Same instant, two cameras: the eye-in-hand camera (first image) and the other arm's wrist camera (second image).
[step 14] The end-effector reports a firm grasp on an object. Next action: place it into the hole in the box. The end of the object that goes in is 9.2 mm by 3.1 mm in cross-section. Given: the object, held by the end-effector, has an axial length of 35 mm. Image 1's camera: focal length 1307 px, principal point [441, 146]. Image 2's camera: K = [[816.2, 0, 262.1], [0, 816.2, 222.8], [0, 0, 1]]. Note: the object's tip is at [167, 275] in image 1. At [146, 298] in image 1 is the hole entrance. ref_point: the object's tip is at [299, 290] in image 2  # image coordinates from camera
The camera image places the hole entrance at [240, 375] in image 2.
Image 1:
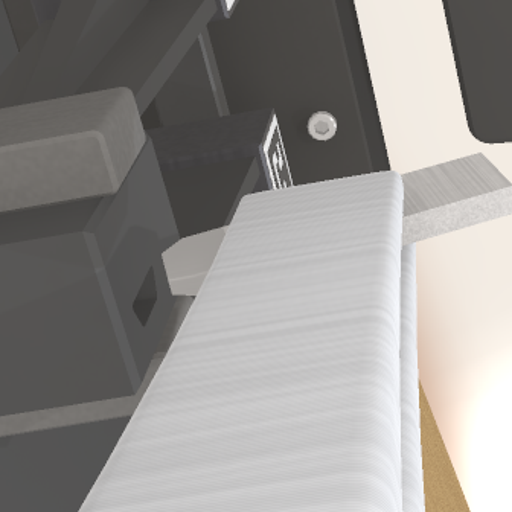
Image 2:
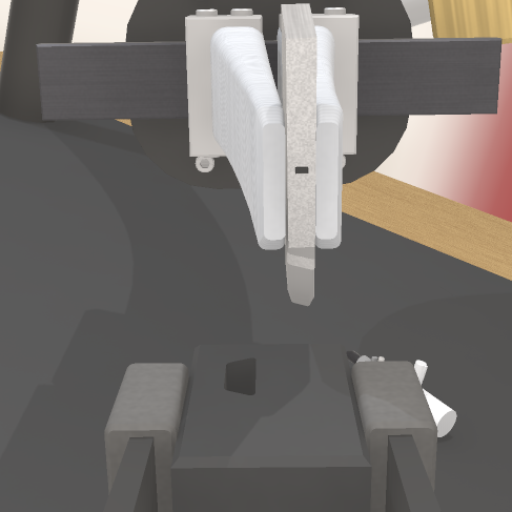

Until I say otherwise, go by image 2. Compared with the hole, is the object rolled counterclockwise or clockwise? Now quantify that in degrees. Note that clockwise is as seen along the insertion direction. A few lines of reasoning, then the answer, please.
Across its tip, its midline runs from [290, 290] to [307, 289]
Matched to the hole, that would run from [290, 290] to [307, 290]
So it's rolled about 1° counterclockwise
Answer: Counterclockwise, 1°

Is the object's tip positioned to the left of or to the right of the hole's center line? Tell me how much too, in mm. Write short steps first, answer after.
Tip at [299, 290], hole at [240, 375]
Gap along the axis ≈ 6.6 mm
Pushed straight in, it lands at [299, 338]
Its miss has a component of 59.0 px right
Scale that way ≈ 8.13 px/mm
Offset = 59.0 / 8.13 = 7.3 mm
Answer: Right, 7.3 mm

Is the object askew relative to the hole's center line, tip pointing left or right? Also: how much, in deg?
Right, 1°

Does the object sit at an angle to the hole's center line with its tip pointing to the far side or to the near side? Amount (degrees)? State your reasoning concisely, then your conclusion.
If it were straight, the object would be seen about 70° from end-on
It's seen about 52° from end-on
Its rear end leans 70 - 52 = 18° to the near side, so its tip points to the far side
Answer: Far side, 18°

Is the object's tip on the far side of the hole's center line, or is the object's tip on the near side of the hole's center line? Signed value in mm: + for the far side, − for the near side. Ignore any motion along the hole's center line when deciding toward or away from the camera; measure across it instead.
10.7

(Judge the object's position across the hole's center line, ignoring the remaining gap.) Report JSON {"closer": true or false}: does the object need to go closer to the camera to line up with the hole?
{"closer": true}
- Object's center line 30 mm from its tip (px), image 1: [450, 195]
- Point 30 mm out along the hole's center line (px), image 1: [415, 254]
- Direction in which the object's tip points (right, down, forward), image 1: [-0.94, 0.26, -0.22]
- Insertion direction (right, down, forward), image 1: [-0.98, 0.17, 0.08]
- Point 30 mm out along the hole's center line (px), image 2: [235, 119]
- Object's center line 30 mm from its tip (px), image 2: [298, 69]
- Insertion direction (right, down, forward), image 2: [0.01, 0.96, 0.27]
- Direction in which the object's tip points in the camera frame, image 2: [0.03, 0.83, 0.55]
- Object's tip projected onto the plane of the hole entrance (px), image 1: [103, 286]

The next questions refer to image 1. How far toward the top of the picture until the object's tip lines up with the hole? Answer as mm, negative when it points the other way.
-1.9

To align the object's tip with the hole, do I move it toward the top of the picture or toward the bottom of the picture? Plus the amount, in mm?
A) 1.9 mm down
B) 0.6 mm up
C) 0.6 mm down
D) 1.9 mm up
A
